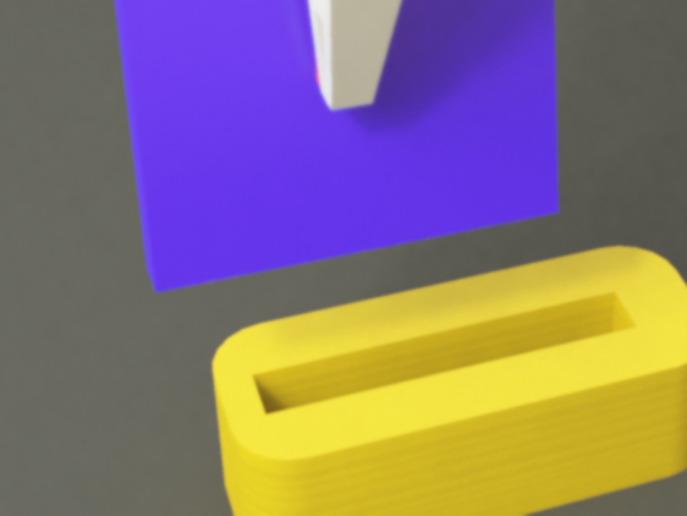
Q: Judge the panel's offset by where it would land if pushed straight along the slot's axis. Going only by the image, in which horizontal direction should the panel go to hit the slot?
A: Rightward
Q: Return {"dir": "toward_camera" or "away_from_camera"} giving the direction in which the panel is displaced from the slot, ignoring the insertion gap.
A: {"dir": "toward_camera"}
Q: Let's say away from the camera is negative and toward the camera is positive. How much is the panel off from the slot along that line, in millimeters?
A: +11 mm
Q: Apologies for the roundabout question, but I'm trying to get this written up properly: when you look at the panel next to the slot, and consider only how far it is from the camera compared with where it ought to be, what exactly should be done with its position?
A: Move it farther from the camera
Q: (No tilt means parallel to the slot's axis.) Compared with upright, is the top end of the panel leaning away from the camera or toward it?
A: away
